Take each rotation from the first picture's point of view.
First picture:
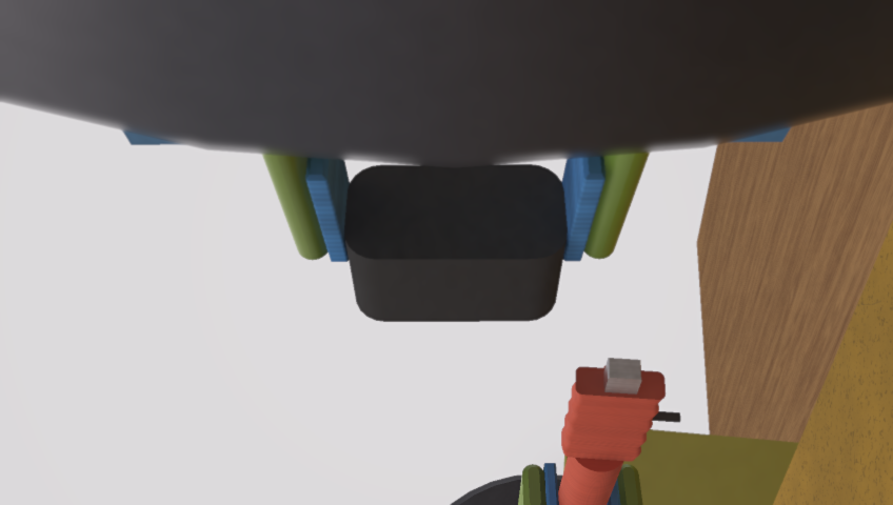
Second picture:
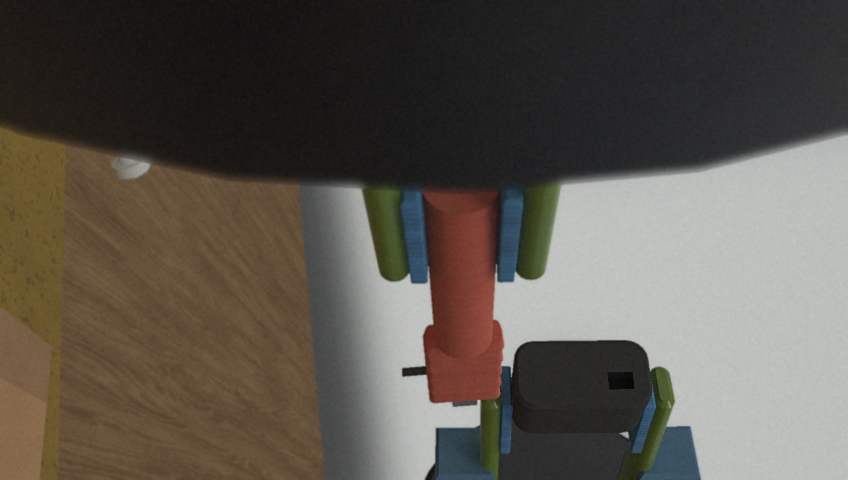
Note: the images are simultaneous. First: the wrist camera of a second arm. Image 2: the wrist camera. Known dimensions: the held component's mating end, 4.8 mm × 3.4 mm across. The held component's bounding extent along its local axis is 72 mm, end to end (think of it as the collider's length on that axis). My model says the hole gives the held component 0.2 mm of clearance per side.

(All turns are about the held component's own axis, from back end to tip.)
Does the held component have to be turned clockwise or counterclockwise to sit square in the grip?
Counterclockwise
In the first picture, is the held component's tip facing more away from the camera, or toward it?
Toward
